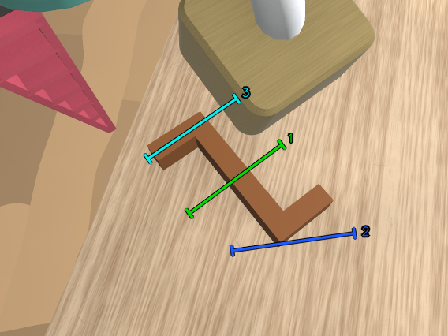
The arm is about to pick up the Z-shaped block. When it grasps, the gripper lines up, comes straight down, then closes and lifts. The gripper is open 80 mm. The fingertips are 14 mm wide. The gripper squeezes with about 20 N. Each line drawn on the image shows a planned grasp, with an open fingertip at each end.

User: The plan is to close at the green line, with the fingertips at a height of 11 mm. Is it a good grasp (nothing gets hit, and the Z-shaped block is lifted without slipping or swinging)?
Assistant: Yes.
